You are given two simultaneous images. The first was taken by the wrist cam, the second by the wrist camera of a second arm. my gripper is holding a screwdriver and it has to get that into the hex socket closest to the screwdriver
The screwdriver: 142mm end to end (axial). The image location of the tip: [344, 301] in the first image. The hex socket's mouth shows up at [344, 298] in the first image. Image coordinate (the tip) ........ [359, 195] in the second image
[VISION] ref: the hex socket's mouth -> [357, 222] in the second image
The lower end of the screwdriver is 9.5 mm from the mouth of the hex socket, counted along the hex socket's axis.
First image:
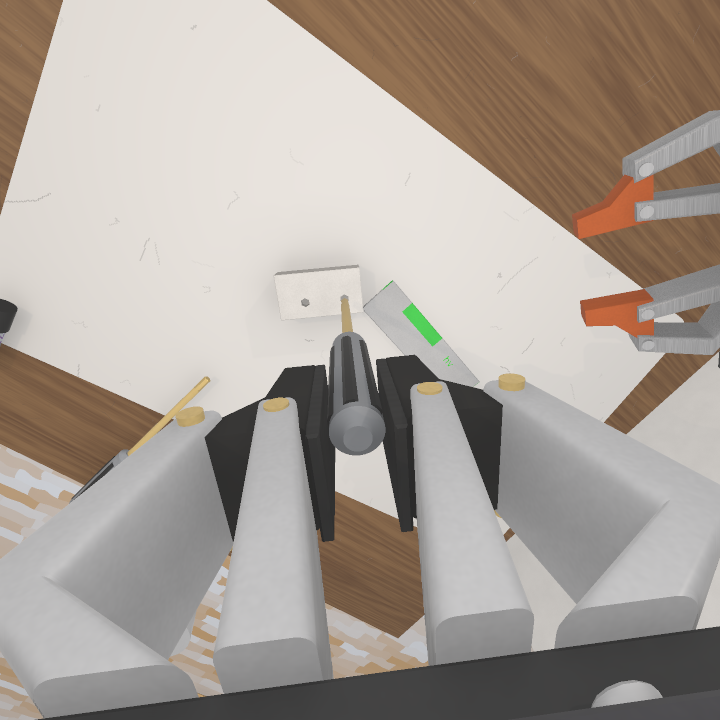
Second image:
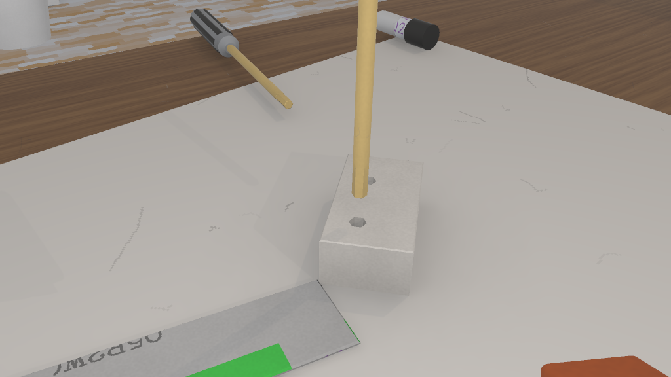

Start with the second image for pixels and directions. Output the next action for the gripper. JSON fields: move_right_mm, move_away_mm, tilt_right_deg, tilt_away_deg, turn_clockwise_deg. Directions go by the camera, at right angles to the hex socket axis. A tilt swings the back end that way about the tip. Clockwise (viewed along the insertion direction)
{"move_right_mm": -0.1, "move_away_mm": 0.0, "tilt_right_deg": 0, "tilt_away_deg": 0, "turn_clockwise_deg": 0}
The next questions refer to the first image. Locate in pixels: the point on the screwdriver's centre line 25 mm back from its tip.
[345, 311]
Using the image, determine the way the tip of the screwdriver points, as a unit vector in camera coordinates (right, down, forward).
[-0.07, -0.35, 0.94]
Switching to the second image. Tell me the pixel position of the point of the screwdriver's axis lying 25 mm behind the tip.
[363, 114]
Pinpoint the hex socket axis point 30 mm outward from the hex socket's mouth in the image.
[361, 129]
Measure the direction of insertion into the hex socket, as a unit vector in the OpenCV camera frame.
[-0.02, 0.83, 0.55]
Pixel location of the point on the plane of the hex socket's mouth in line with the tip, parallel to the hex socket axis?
[358, 222]
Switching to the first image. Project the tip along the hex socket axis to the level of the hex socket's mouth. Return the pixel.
[344, 298]
